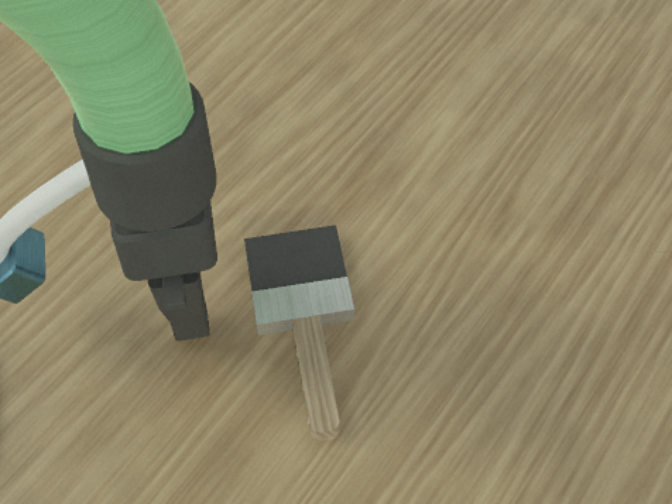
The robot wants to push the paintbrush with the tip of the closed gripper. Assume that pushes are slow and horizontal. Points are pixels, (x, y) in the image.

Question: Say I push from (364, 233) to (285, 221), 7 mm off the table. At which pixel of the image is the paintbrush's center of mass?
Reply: (303, 308)

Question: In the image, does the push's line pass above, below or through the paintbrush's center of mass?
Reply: Above it

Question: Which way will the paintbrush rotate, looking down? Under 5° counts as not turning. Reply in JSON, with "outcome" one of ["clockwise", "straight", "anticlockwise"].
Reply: {"outcome": "anticlockwise"}
